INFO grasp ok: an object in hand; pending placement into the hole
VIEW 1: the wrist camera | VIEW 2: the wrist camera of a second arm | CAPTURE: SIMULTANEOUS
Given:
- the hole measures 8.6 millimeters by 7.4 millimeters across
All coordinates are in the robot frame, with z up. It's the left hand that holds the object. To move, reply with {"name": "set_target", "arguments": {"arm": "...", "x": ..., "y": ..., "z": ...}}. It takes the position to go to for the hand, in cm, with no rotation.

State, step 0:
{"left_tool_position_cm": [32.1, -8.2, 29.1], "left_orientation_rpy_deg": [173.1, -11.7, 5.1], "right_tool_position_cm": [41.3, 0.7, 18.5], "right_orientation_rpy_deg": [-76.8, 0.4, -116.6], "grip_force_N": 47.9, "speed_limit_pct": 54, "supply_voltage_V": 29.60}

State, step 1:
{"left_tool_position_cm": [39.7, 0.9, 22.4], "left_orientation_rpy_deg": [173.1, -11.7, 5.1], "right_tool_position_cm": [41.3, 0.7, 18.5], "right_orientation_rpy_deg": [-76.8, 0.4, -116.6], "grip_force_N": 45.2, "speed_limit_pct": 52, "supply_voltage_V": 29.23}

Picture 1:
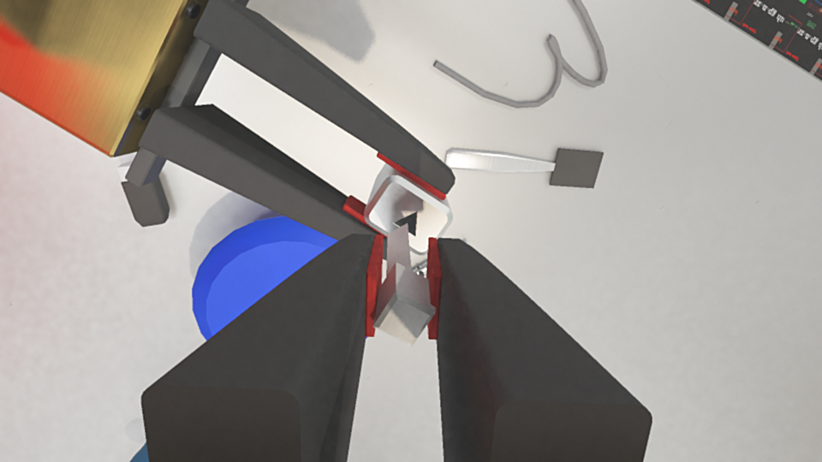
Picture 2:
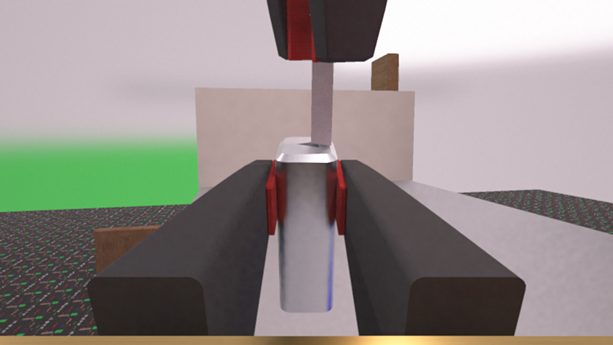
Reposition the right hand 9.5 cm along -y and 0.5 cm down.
{"name": "set_target", "arguments": {"arm": "right", "x": 41.3, "y": -8.8, "z": 18.0}}
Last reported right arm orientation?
[-76.8, 0.4, -116.6]
